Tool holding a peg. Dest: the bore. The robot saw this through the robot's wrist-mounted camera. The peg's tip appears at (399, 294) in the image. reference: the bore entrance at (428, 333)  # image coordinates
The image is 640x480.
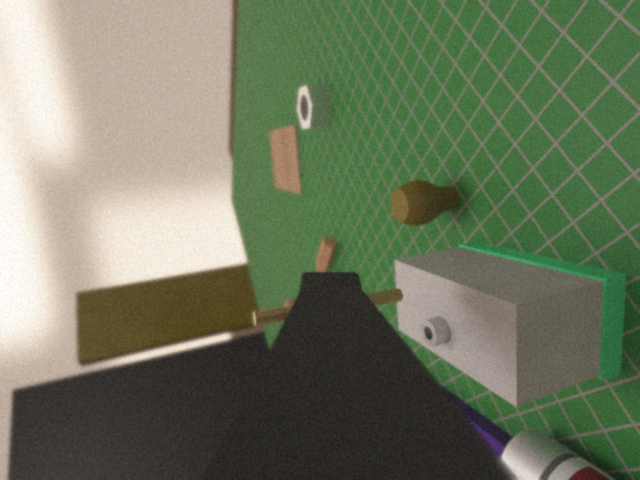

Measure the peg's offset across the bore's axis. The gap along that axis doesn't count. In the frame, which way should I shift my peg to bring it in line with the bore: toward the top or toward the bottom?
bottom
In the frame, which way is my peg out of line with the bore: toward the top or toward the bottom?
top
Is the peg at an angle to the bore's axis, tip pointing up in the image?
No
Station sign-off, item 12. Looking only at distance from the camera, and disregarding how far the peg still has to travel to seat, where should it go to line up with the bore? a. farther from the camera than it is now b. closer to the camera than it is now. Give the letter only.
a
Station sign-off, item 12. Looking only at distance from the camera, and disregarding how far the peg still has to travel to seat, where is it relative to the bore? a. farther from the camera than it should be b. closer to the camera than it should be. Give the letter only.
b
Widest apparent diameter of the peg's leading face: 13 px
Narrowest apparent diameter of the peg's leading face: 7 px
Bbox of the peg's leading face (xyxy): [395, 288, 402, 301]
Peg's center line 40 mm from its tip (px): (283, 314)
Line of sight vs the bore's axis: 59.0°
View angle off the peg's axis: 59.3°
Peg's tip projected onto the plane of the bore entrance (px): (435, 286)
